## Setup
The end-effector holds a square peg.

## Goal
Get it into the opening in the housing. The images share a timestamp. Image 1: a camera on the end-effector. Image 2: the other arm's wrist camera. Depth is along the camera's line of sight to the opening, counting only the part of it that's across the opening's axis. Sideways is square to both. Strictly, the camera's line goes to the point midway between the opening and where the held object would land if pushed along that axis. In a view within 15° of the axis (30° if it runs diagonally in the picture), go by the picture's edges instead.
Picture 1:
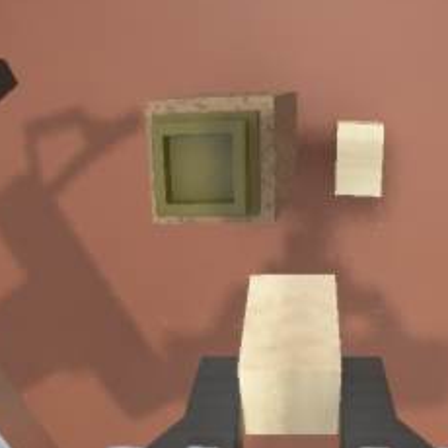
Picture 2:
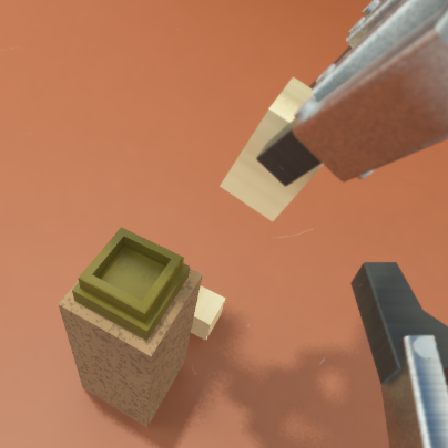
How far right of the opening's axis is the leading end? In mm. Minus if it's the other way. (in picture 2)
36.0
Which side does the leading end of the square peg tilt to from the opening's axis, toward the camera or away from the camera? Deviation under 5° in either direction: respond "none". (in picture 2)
none
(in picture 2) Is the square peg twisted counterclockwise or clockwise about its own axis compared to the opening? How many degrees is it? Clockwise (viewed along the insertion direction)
0.0°
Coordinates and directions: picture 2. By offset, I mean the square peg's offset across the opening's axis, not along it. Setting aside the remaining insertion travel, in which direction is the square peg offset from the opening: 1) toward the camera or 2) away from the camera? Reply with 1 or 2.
2
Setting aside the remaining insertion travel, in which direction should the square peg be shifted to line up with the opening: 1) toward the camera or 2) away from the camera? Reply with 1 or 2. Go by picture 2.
1
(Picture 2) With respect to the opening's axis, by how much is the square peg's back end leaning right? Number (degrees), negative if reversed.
15.3
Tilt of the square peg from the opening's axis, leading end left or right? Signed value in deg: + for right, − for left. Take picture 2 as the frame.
-15.3
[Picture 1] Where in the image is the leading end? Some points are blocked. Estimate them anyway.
(293, 308)
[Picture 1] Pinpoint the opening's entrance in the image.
(198, 169)
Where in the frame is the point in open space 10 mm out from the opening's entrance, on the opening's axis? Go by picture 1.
(188, 175)
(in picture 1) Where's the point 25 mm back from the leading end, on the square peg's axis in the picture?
(291, 386)
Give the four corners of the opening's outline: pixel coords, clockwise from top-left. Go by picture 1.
(162, 135), (232, 133), (234, 203), (166, 204)
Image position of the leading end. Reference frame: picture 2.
(257, 186)
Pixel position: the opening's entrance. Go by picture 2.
(132, 266)
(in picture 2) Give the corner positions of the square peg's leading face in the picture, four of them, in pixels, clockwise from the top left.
(243, 153), (292, 186), (272, 221), (219, 186)
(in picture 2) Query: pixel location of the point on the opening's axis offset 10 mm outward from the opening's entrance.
(132, 249)
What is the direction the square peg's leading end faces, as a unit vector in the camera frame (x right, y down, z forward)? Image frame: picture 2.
[-0.31, 0.52, 0.80]
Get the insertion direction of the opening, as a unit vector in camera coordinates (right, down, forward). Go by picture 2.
[-0.05, 0.61, 0.79]
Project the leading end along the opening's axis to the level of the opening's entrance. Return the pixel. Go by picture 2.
(239, 244)
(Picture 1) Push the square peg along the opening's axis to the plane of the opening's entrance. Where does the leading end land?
(302, 266)
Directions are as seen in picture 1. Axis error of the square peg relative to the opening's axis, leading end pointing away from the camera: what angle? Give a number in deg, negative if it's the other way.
-10.9
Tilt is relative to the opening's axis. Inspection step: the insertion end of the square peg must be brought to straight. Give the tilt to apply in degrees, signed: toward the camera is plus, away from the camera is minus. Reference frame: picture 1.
-10.9°
